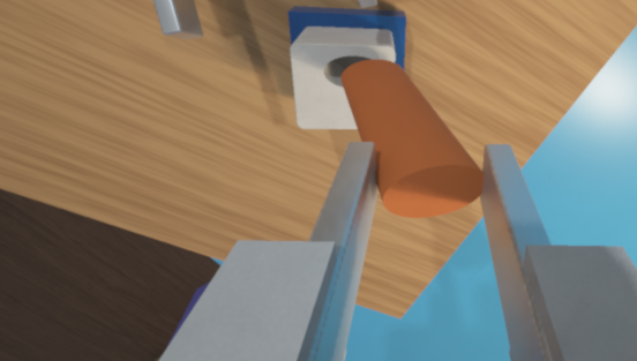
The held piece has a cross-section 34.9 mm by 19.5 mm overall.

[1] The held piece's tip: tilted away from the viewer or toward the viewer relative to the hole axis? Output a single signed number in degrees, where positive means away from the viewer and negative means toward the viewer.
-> 0
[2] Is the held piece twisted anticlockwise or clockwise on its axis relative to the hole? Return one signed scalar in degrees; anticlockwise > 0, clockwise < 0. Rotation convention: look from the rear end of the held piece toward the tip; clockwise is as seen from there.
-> 3
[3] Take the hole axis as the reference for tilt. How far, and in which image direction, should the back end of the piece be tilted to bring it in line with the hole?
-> 11° to the left
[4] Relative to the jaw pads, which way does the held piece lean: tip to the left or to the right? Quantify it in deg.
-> Left, 18°
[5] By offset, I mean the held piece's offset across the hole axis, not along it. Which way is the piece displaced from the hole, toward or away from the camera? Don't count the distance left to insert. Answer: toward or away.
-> toward
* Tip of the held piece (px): [373, 76]
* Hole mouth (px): [354, 72]
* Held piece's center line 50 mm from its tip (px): [394, 115]
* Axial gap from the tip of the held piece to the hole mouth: 13.9 mm
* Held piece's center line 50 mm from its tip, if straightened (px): [372, 112]
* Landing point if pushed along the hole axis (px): [373, 69]
